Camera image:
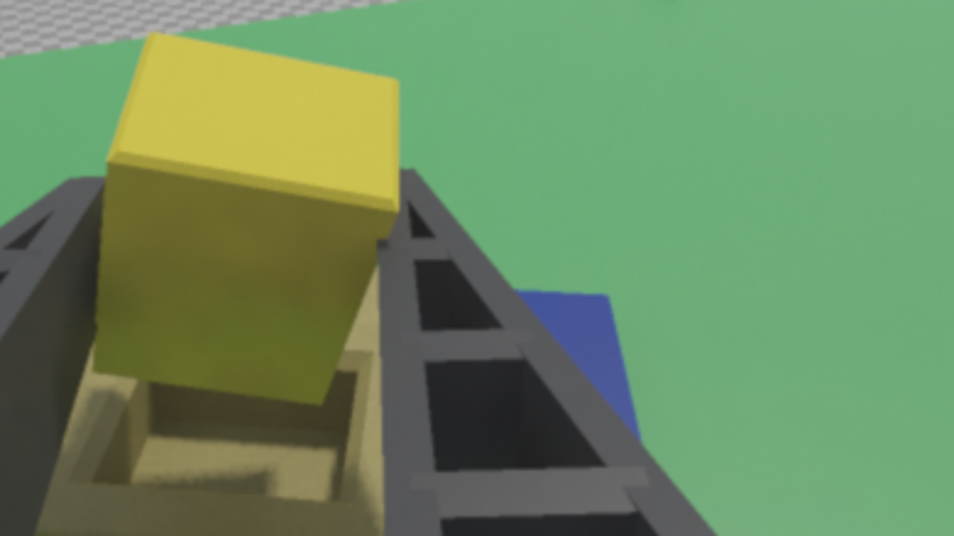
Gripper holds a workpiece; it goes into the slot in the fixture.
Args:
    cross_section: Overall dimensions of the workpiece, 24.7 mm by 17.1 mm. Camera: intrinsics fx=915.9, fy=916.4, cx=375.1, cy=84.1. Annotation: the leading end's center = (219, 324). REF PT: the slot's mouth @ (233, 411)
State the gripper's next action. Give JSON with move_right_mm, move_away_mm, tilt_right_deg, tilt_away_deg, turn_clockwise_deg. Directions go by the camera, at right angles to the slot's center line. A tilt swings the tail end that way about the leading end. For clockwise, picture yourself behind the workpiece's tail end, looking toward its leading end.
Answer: {"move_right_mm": 0.8, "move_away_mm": -1.5, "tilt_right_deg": -10, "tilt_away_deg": 19, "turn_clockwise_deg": 6}
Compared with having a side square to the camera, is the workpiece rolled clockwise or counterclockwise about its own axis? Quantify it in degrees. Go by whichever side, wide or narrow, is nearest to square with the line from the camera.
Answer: counterclockwise, 2.9°
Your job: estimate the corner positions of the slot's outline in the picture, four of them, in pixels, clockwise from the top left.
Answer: (146, 346), (358, 360), (338, 489), (88, 470)
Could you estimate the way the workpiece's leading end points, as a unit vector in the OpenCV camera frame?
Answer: [-0.24, 0.72, 0.65]
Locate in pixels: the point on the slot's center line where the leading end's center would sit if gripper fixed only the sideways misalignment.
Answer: (227, 332)
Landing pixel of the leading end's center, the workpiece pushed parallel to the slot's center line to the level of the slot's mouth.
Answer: (226, 403)
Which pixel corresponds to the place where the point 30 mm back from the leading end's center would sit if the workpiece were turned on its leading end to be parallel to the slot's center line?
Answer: (198, 88)
